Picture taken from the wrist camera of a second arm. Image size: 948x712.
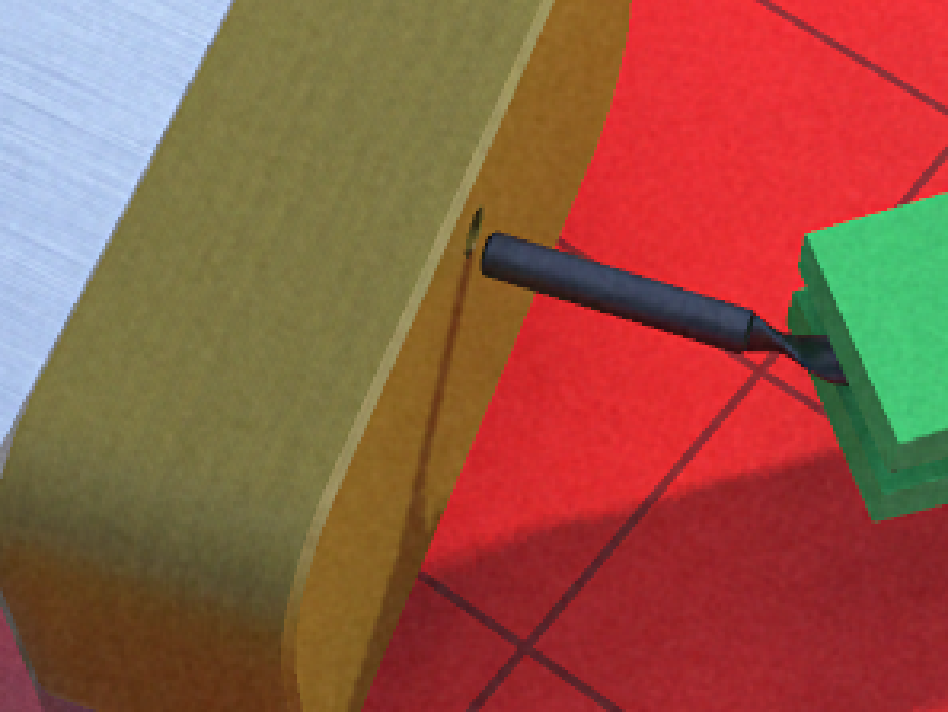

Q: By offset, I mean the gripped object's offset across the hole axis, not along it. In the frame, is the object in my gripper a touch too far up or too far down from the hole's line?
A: down
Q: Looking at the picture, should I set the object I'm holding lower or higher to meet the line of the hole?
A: higher
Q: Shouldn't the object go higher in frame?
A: Yes
